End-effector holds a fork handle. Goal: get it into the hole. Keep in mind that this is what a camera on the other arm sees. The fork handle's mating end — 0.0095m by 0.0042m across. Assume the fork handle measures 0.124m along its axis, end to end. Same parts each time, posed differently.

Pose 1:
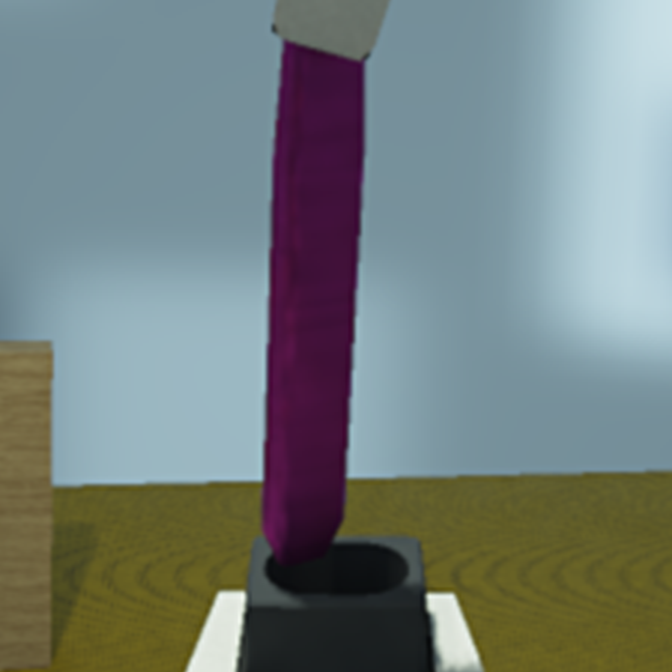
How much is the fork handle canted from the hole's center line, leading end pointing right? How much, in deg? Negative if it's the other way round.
-2
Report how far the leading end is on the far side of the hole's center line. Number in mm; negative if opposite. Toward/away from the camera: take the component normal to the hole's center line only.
-0.3
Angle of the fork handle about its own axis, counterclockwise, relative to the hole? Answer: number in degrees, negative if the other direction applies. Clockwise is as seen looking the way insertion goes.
32
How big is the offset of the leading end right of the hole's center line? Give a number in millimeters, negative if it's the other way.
-3.7
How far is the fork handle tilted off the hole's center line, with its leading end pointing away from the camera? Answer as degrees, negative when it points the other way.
-2
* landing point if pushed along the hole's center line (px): [301, 569]

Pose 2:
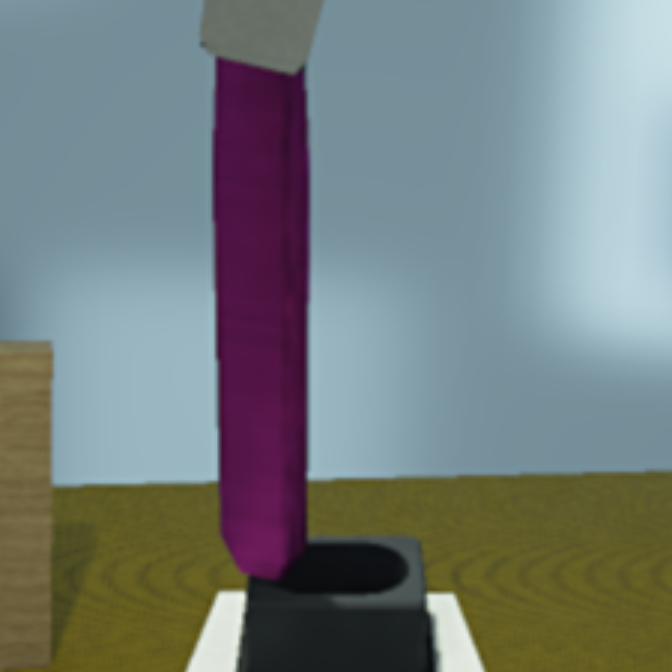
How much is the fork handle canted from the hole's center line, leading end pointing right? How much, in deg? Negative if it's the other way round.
-1
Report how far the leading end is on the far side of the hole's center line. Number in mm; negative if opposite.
-2.6
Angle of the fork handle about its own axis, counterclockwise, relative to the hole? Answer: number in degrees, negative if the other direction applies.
-21
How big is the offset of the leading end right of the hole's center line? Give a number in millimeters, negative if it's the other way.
-7.7
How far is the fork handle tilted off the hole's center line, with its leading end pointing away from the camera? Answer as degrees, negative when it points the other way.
0
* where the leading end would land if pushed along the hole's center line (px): [263, 582]
